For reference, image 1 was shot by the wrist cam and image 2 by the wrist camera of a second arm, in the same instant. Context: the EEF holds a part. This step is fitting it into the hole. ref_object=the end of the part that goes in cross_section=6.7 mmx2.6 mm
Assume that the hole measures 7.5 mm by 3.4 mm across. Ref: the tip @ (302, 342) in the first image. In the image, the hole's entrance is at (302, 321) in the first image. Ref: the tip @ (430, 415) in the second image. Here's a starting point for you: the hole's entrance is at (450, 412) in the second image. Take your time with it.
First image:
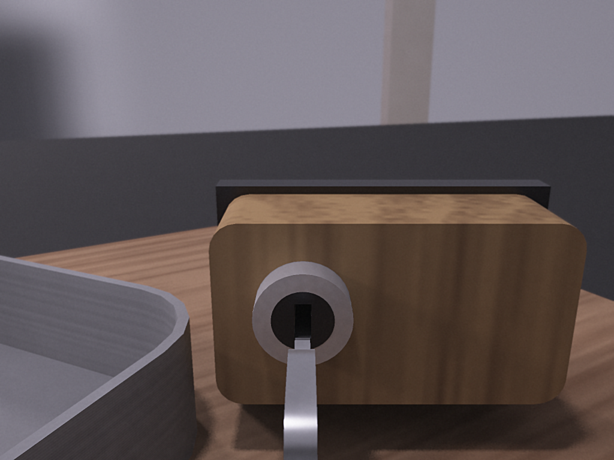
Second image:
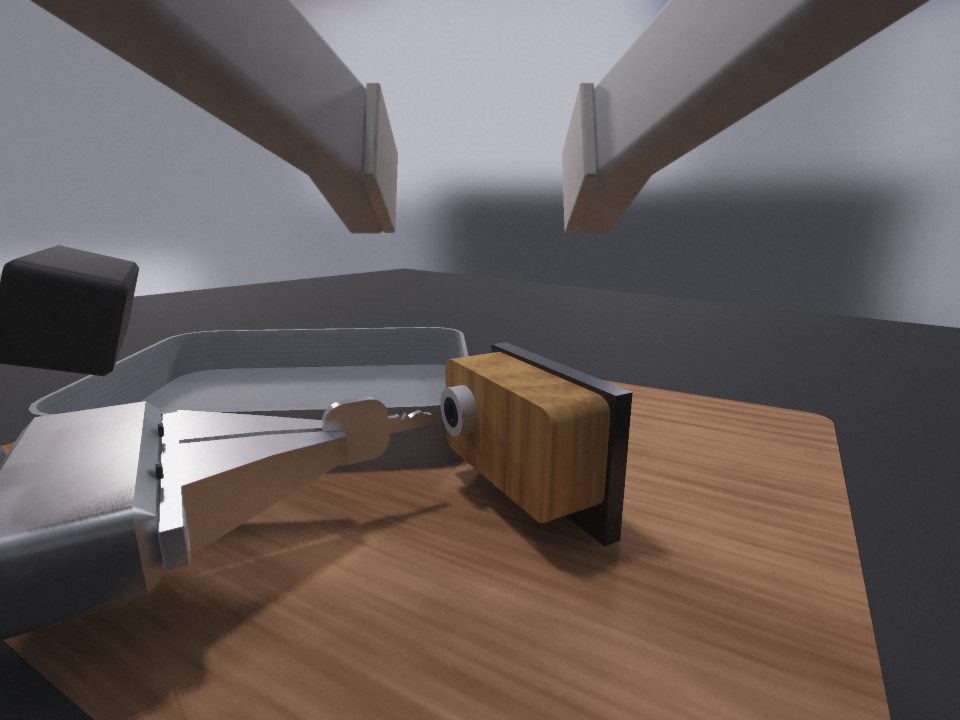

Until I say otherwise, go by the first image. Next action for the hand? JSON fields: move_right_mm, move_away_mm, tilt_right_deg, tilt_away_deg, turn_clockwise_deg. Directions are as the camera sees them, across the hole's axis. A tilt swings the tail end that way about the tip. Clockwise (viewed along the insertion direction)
{"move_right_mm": 0.0, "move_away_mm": 0.2, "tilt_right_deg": 0, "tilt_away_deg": 0, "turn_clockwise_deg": 0}
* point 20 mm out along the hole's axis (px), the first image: (302, 376)
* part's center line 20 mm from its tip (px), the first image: (301, 408)
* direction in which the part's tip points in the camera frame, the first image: [0.00, -0.30, 0.95]
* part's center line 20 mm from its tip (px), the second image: (382, 425)
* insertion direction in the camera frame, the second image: [0.87, -0.13, 0.47]
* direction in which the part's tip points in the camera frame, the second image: [0.87, -0.13, 0.47]
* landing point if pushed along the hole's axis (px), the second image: (450, 411)
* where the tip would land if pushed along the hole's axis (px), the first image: (302, 320)
